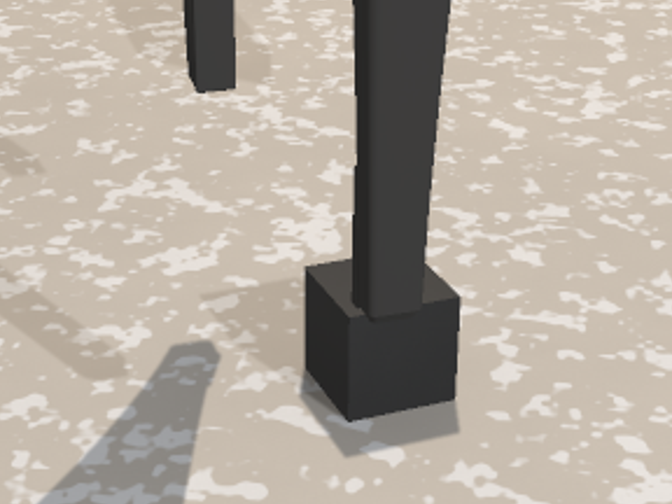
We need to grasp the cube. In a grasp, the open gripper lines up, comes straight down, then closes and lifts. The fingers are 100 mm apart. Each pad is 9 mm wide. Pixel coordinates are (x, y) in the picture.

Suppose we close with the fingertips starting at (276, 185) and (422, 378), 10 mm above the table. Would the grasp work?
Yes
